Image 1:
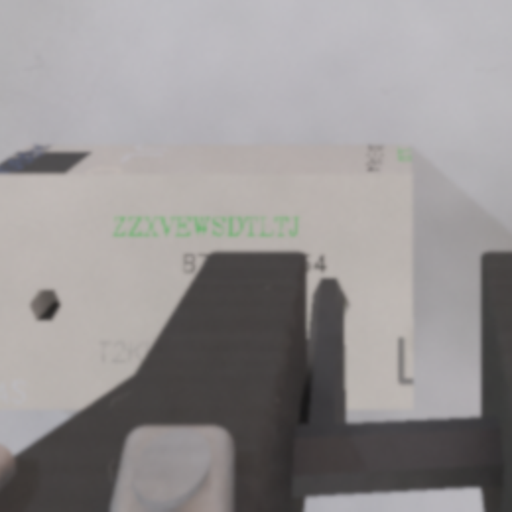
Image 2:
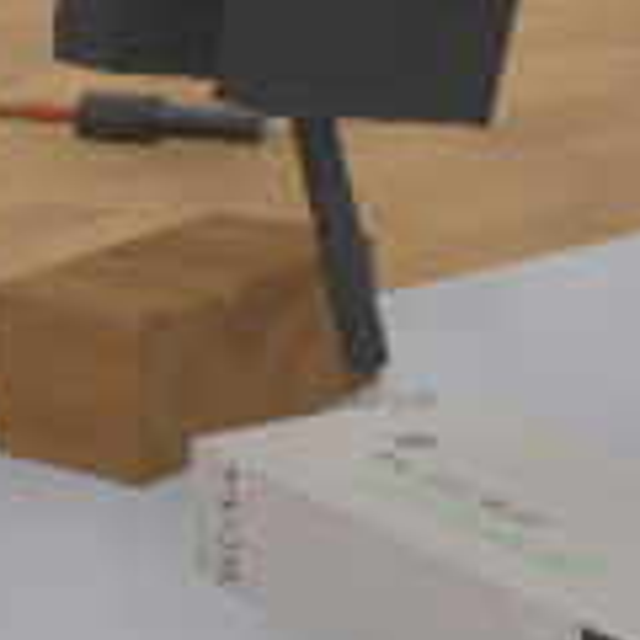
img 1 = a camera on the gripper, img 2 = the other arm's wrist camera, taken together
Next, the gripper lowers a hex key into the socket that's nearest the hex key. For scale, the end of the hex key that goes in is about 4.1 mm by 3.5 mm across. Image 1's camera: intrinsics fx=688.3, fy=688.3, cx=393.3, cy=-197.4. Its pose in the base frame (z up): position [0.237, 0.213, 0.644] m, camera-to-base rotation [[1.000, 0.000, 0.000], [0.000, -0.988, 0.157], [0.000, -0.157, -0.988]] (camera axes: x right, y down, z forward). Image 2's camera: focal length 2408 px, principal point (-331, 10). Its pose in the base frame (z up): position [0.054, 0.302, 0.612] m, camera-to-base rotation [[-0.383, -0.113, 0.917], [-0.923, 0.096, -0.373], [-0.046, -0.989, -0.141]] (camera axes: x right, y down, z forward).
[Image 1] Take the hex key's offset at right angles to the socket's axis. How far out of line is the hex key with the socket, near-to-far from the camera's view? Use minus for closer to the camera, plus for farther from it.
-5 mm
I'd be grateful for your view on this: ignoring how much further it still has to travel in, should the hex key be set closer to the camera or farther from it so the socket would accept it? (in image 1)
farther
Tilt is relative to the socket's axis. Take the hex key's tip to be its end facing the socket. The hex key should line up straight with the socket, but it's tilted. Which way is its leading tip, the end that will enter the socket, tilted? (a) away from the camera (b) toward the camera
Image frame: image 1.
a
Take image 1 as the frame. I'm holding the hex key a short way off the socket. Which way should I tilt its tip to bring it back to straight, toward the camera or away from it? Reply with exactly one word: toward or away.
toward
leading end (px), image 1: (328, 292)
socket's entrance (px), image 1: (334, 305)
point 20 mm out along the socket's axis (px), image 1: (319, 405)
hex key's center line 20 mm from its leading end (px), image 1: (325, 354)
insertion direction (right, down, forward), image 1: [0.00, 0.16, 0.99]
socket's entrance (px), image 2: (416, 441)
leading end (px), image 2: (368, 367)
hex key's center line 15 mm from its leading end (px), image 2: (333, 212)
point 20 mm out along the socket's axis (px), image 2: (416, 231)
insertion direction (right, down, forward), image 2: [0.05, 0.99, 0.14]
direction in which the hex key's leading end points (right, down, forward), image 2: [0.25, 0.96, 0.14]
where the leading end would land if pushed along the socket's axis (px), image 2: (369, 452)
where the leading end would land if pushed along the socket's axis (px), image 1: (333, 261)
